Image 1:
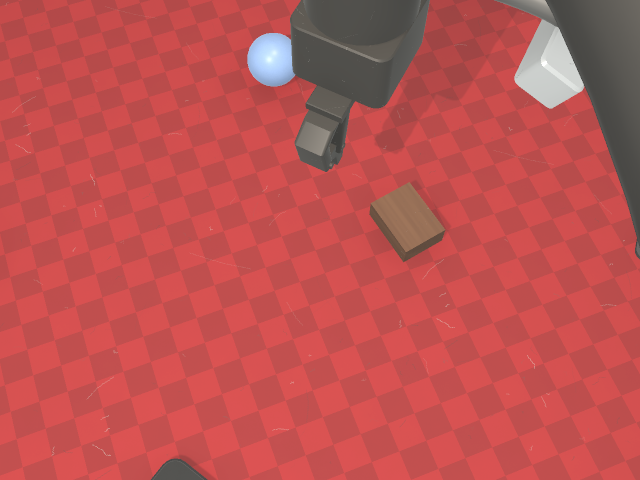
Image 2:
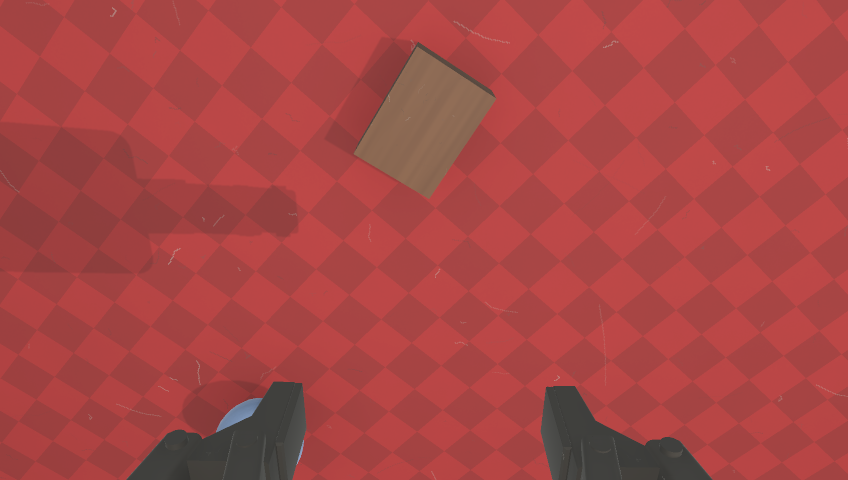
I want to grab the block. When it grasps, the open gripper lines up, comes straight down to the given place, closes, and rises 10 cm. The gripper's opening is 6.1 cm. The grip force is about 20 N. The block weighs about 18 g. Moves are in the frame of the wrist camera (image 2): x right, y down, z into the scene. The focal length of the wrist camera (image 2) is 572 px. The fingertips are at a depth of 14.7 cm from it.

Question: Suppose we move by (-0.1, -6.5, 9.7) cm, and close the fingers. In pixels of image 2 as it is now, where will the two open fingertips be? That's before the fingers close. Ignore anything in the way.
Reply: (350, 186) and (493, 188)

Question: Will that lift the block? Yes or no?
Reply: No

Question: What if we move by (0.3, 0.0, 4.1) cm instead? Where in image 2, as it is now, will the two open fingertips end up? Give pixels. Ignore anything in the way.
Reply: (338, 369) and (525, 372)
